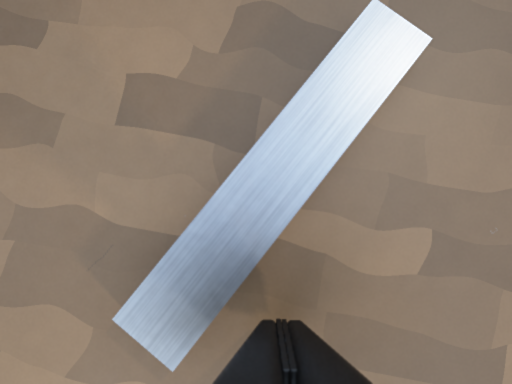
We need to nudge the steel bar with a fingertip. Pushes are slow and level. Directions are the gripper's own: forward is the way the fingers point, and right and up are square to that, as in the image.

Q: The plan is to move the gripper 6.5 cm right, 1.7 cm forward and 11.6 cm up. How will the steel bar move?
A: It slides along with almost no turn.
